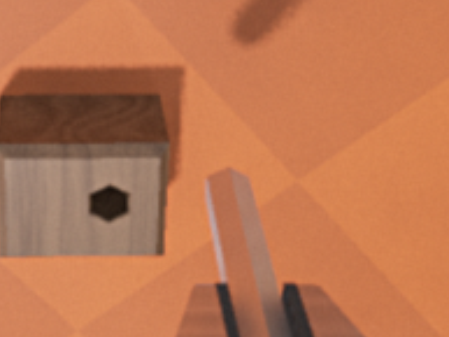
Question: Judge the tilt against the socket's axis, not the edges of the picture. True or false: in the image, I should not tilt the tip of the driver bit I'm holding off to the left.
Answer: False

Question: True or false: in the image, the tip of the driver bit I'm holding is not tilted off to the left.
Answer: True

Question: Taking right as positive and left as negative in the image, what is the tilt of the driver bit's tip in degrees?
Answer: 2°

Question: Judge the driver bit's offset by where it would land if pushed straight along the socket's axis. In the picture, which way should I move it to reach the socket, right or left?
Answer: left

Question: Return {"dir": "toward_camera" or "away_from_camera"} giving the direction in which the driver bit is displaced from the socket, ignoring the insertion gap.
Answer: {"dir": "toward_camera"}

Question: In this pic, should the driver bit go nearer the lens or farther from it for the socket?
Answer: Farther

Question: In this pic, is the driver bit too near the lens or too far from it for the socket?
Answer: Too near
